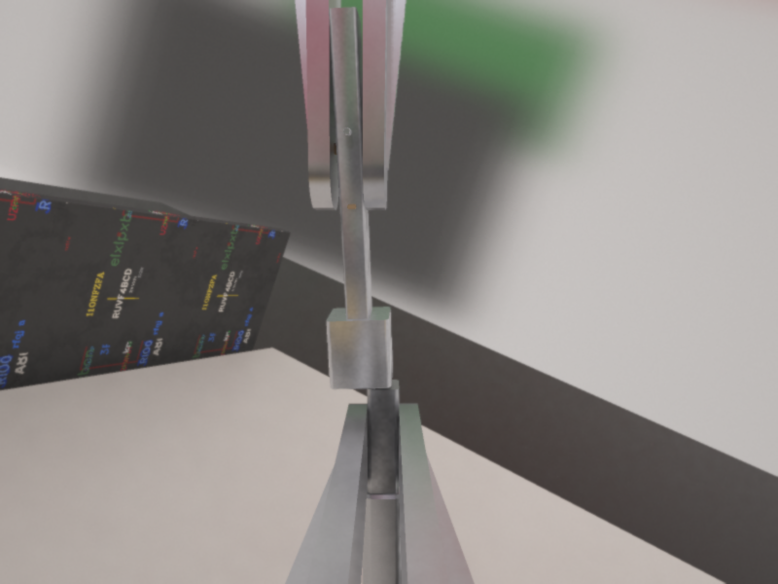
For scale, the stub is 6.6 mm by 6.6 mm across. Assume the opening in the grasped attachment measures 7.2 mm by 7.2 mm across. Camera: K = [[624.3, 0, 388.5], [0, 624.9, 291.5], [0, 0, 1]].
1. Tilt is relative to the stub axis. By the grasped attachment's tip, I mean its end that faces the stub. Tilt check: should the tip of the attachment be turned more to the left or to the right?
left

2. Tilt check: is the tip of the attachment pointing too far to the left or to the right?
right

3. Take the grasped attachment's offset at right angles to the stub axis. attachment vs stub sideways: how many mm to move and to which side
4.3 mm, right

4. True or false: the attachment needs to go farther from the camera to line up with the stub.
False
